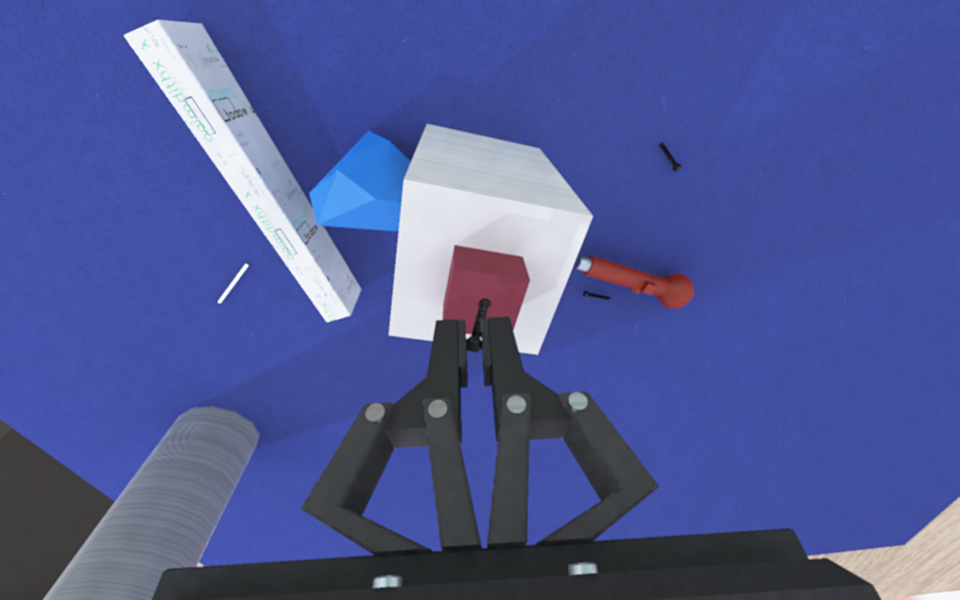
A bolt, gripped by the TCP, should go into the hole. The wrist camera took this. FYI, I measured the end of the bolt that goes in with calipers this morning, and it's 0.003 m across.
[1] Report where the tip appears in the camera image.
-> (484, 302)
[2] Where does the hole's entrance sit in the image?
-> (484, 304)
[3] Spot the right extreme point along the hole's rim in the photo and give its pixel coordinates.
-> (491, 304)
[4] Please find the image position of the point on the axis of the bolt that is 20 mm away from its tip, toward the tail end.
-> (473, 344)
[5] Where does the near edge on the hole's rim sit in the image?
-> (484, 299)
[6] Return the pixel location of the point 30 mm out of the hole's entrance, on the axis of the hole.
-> (490, 363)
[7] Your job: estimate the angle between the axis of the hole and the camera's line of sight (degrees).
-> 35°
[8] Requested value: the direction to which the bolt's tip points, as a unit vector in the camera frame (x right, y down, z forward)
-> [0.17, -0.61, 0.77]
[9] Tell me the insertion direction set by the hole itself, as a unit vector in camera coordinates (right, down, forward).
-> [-0.05, -0.56, 0.82]
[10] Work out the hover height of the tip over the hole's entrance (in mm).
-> 6.7 mm
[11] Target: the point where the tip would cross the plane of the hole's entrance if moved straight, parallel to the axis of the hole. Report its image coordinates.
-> (483, 291)
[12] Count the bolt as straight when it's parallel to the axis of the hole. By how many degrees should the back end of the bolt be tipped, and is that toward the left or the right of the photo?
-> 13°, toward the right.
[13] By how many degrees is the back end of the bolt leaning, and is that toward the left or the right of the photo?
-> 13°, toward the left.
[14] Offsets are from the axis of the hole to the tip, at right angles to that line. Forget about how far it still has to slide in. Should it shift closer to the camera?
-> No
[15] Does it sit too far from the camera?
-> No.
